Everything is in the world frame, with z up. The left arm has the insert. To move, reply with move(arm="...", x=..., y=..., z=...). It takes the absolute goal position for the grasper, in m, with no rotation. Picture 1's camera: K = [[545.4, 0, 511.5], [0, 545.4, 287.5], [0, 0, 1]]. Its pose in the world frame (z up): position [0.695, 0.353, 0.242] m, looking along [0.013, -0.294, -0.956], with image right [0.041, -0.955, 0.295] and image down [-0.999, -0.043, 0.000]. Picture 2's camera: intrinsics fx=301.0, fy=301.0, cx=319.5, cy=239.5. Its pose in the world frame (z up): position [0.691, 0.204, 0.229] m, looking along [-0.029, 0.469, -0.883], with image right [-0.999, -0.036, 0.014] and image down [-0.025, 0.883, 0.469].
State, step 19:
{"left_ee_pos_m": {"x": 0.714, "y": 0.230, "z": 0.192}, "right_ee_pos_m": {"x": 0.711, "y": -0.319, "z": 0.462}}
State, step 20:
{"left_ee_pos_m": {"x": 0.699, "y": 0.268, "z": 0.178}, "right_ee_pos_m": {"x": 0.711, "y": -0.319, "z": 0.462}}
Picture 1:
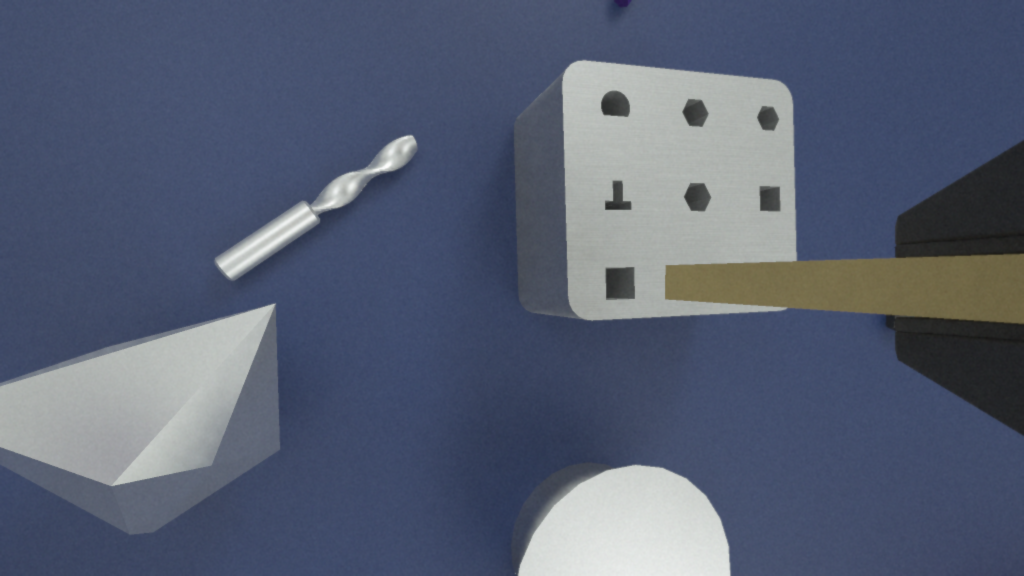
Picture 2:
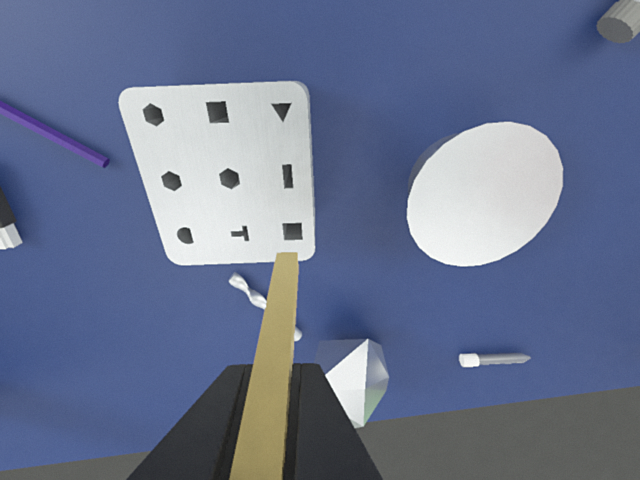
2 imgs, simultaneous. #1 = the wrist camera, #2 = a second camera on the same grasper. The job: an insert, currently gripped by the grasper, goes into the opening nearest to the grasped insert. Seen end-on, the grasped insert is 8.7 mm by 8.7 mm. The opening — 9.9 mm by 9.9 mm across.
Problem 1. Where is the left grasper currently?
{"x": 0.699, "y": 0.268, "z": 0.178}
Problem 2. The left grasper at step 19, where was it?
{"x": 0.714, "y": 0.230, "z": 0.192}
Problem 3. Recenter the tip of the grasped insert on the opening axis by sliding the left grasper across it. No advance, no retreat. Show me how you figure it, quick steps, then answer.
Now at {"x": 0.699, "y": 0.268, "z": 0.178}
Move by {"x": 0.000, "y": 0.001, "z": 0.000}
x: 0.699 + 0.000 = 0.699
y: 0.268 + 0.001 = 0.269
z: 0.178 + 0.000 = 0.178
Final answer: move(arm="left", x=0.699, y=0.269, z=0.178)
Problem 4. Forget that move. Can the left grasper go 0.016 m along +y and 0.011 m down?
move(arm="left", x=0.699, y=0.284, z=0.167)
